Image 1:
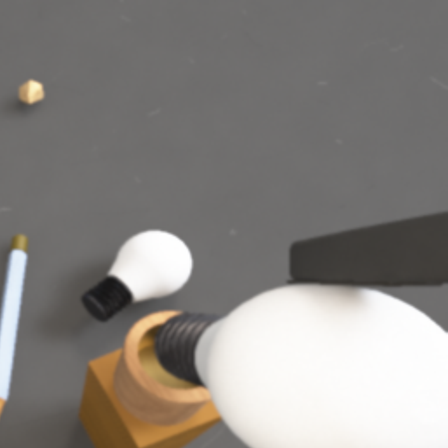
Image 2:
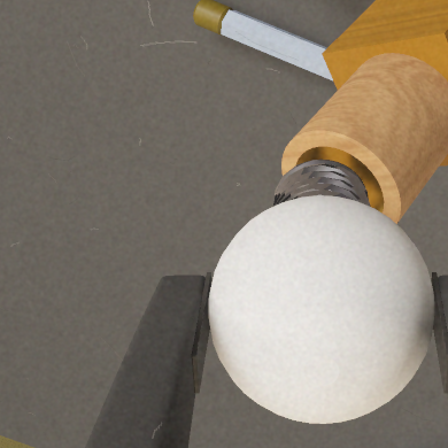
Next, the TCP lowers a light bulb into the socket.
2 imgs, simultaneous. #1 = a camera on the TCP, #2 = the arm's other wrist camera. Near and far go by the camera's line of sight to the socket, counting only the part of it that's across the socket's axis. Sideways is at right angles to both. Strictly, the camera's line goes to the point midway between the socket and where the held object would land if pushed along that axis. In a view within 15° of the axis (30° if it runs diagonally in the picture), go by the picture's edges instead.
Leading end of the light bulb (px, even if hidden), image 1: (186, 345)
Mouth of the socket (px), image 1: (176, 354)
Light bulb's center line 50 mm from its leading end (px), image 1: (410, 401)
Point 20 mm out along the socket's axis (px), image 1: (196, 324)
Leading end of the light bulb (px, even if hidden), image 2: (321, 201)
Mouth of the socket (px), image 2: (338, 188)
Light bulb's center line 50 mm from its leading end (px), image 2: (321, 361)
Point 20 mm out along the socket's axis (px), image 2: (281, 257)
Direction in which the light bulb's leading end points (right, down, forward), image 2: [0.00, -0.40, 0.91]
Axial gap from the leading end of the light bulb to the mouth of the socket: 5.6 mm
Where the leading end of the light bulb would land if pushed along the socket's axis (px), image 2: (336, 183)
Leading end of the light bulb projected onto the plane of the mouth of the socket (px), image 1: (181, 353)

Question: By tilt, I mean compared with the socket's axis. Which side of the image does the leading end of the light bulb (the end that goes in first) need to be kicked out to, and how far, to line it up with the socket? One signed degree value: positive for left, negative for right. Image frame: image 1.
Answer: -13°

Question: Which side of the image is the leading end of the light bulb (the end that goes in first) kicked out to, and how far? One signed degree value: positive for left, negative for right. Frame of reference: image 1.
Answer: 13°

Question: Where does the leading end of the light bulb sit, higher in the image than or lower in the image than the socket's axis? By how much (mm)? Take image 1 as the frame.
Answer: Higher, 0.3 mm

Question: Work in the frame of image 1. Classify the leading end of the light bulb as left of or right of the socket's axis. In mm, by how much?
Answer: Right, 1.1 mm

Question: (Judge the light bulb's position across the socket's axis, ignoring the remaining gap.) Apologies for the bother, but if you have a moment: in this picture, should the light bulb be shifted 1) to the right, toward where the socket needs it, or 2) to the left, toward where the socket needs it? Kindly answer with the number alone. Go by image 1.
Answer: 2

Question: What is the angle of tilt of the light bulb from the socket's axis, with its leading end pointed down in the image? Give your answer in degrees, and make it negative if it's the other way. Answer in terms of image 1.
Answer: -30

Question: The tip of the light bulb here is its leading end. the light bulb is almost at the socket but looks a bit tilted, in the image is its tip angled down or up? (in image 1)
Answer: its tip is angled up.

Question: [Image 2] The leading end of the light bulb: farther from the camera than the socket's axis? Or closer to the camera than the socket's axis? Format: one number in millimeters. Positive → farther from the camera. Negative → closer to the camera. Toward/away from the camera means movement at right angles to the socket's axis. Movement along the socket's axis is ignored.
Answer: -0.7

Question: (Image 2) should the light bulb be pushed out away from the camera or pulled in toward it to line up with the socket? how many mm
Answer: pushed out away from the camera, 0.7 mm
